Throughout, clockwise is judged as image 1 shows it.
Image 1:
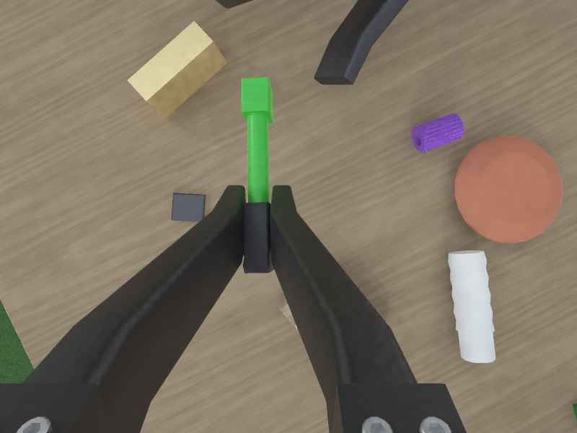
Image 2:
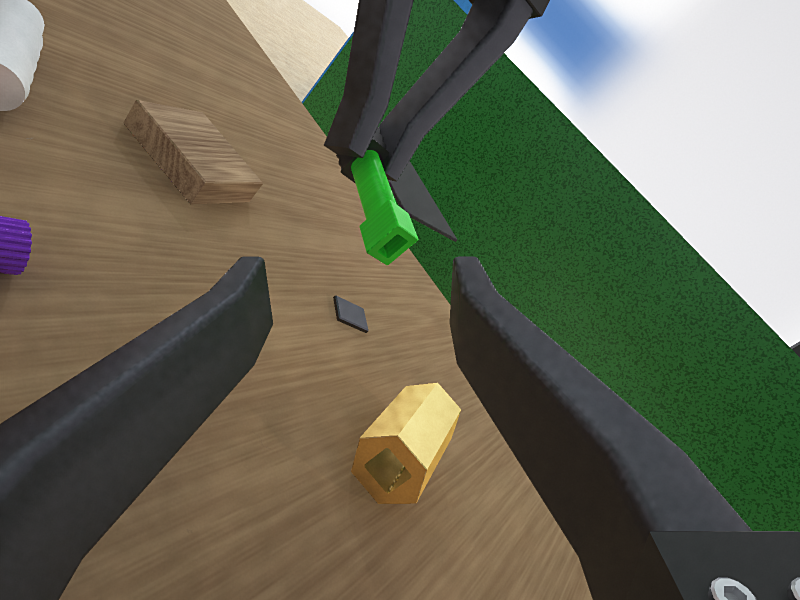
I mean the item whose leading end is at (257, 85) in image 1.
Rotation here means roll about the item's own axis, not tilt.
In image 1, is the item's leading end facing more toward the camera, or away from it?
away

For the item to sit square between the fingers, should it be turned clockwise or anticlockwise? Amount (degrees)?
clockwise, 4.1 degrees
